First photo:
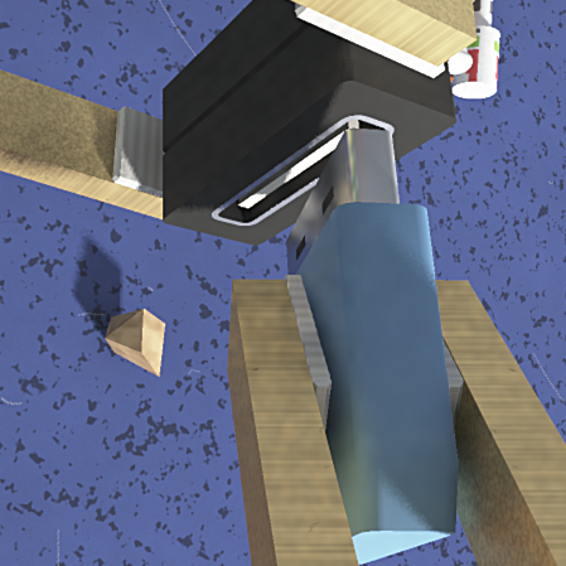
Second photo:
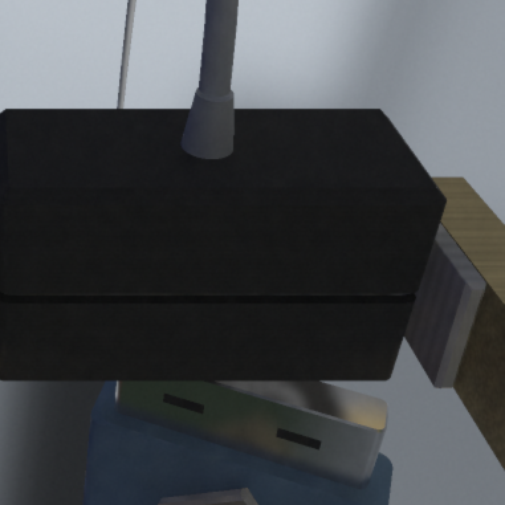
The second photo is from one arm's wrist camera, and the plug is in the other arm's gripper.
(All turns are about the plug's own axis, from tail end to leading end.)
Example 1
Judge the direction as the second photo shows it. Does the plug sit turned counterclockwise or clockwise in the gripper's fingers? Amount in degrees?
4° counterclockwise
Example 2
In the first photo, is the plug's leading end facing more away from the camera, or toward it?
away
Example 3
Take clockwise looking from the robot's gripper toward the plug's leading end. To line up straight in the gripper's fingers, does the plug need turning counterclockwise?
yes
